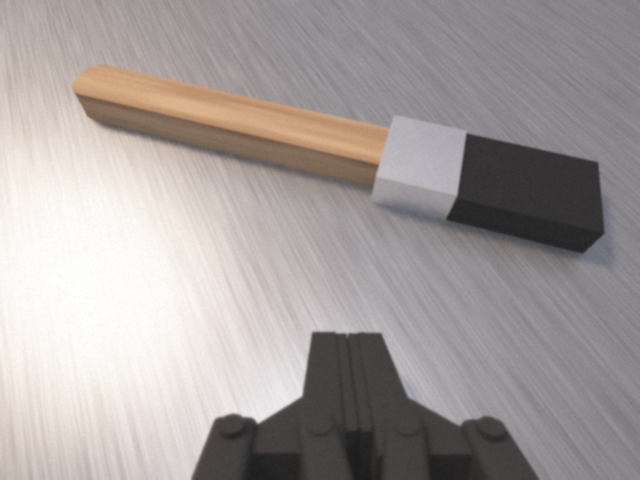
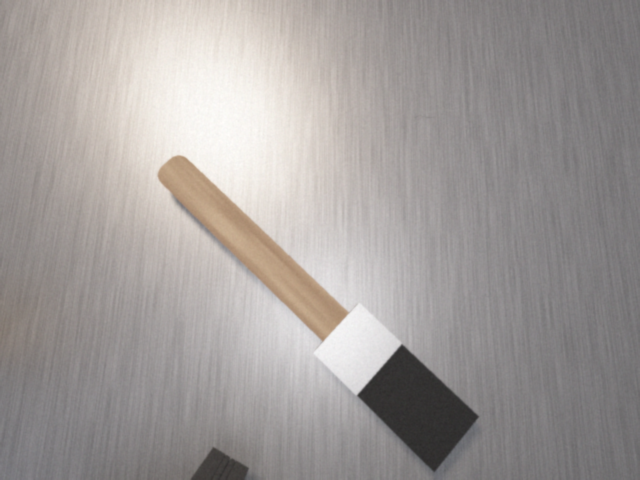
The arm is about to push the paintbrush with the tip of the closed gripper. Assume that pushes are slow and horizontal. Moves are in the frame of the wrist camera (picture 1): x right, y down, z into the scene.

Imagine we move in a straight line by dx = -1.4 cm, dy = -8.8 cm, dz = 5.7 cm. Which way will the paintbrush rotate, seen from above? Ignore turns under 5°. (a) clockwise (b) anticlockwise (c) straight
a

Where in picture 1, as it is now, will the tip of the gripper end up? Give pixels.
[301, 92]

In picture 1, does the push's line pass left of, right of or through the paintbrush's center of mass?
Left of it
